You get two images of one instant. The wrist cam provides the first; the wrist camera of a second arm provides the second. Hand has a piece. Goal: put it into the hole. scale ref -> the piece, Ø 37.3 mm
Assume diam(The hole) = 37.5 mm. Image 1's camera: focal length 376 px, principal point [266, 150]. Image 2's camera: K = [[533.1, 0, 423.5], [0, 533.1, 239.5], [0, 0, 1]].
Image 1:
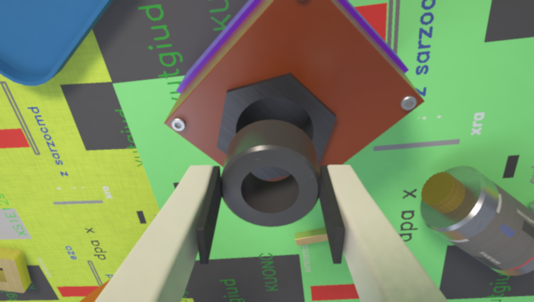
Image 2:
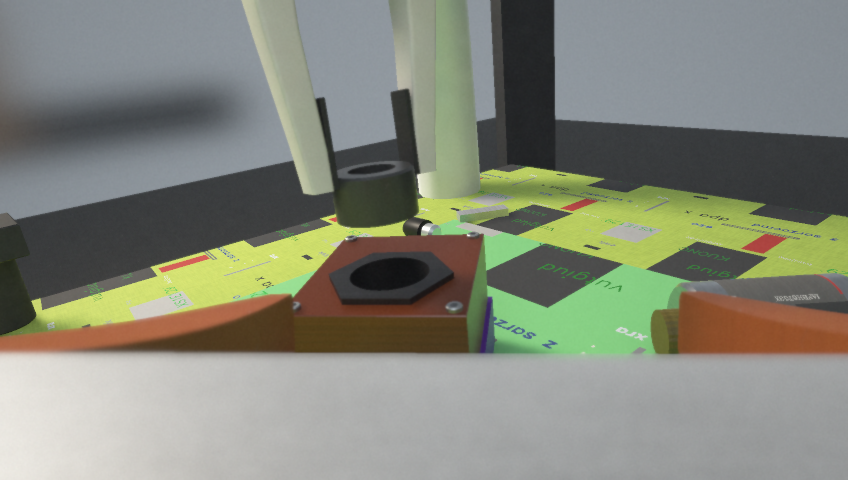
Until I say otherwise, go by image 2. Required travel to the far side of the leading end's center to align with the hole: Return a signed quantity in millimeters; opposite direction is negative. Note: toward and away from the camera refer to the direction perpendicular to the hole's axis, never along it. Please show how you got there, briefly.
Image 2: leading end at [378, 215], hole at [389, 272]
Image 1: leading end at [271, 160], hole at [274, 132]
Let g be the gap along the axis, d the offset away from image 2's camera, and s the offset to the right in image 2
s ≈ -1.8 mm
In image 2 it looks 26.5 mm out along the axis: 0.92 g + 0.39 d = 26.5
In image 1 it looks 11.4 mm out along the axis: 0.5 g - 0.79 d + 0.36 s = 11.4
Solving: g = 27.8 mm, d = 2.3 mm
=> -2.3
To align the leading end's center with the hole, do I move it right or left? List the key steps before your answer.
Leading end at [378, 215], hole at [389, 272]
Gap along the axis ≈ 27.8 mm
Pushed straight in, it lands at [385, 271]
Its miss has a component of 4.0 px left
Scale that way ≈ 2.14 px/mm
Offset = 4.0 / 2.14 = 1.9 mm
=> Right
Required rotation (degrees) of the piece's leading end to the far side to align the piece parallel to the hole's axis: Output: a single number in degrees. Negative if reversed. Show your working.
Leading end at [378, 215]
20 mm back along its center line: [371, 171]
If it were straight, that would be at [372, 171]
The difference has a component of 0.3 px to the far side
At about 0.49 px/mm, that's 0.3 / 0.49 = 0.6 mm
Its back end leans asin(0.6 / 20) = 2° that way, so its leading end points to the near side
=> 2
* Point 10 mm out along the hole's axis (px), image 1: [274, 143]
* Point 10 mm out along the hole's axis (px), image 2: [387, 253]
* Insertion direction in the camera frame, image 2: [0.09, 0.93, 0.34]
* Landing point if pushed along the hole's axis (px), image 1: [273, 127]
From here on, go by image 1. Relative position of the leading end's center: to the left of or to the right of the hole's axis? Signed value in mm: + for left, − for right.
0.7
